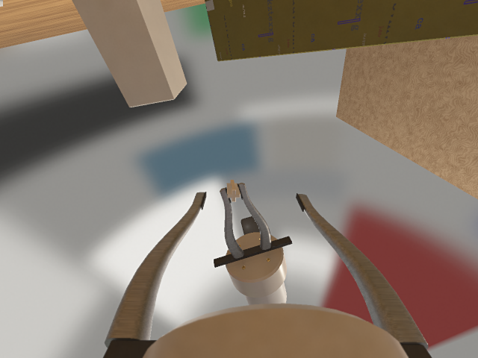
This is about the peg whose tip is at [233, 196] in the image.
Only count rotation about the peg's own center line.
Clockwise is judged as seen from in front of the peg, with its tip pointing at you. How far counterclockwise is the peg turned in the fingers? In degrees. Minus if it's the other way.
-18
